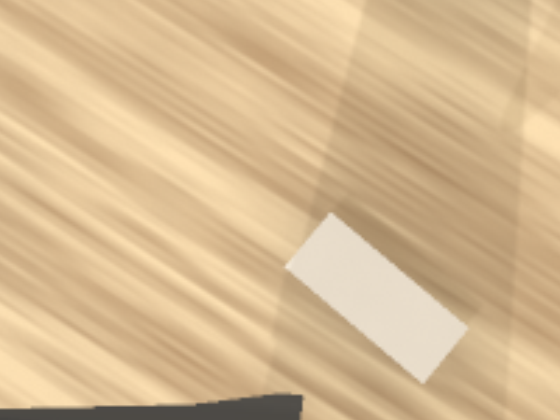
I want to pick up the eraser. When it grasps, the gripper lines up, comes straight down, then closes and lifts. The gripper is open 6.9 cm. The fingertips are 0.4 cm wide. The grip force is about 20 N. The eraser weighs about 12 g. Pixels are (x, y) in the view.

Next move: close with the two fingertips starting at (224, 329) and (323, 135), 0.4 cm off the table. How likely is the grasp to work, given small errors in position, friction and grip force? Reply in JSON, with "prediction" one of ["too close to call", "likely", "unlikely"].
{"prediction": "unlikely"}
